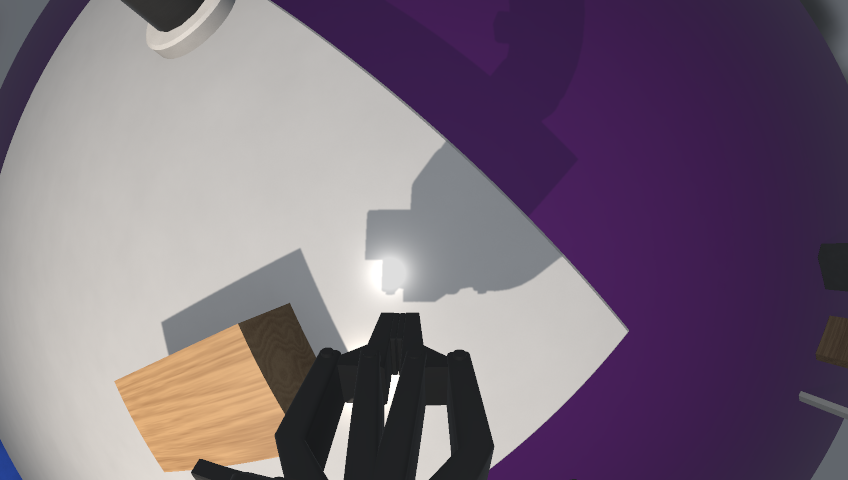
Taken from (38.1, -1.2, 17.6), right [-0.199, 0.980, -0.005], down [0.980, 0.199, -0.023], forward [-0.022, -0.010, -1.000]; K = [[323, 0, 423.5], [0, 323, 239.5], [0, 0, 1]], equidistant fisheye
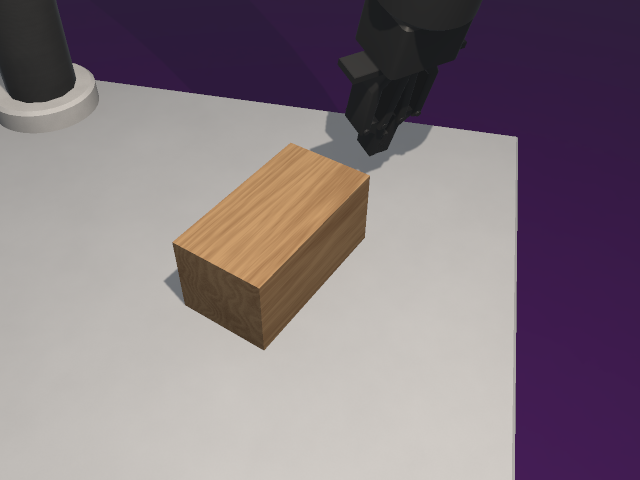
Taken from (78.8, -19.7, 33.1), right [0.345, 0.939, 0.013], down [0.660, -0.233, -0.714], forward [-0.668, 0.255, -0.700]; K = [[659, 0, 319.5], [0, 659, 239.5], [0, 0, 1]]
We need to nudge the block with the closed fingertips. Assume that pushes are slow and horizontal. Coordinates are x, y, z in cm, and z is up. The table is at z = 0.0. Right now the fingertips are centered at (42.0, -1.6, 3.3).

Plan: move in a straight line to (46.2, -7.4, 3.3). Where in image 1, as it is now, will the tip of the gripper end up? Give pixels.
(274, 378)

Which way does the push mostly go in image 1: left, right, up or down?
left

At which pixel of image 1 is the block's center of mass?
(217, 395)

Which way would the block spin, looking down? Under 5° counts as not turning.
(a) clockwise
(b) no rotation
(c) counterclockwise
b

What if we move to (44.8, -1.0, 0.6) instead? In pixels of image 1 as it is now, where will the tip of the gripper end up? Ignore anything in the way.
(405, 366)

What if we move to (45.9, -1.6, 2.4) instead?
(388, 396)
